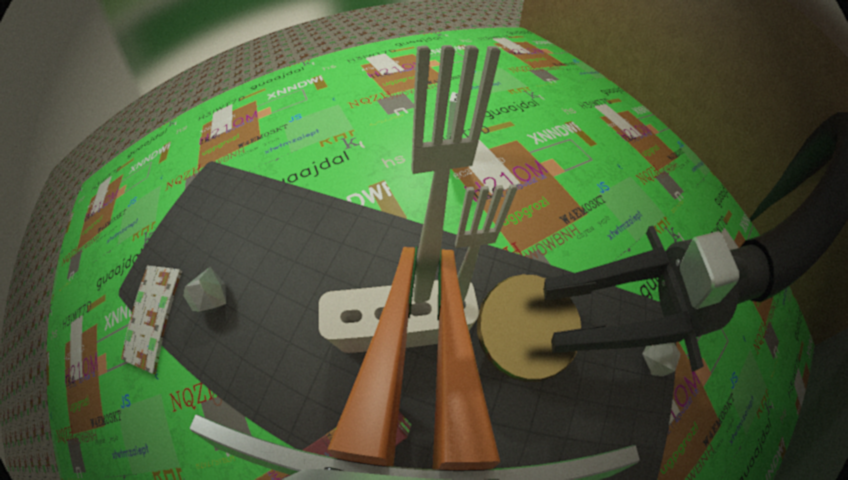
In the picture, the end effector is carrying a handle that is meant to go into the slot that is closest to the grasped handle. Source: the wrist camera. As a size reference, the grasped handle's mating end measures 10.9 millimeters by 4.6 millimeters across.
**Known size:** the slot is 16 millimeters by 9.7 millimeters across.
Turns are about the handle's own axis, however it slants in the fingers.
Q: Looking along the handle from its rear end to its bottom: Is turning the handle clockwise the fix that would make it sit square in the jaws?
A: yes
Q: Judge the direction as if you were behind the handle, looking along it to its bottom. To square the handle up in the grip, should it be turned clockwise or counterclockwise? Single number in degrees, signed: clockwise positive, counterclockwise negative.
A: 19
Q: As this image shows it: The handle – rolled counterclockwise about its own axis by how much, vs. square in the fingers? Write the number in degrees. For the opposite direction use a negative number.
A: 19
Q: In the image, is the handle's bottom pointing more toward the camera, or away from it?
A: away
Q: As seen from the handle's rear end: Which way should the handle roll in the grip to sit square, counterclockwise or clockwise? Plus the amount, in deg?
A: clockwise, 19°
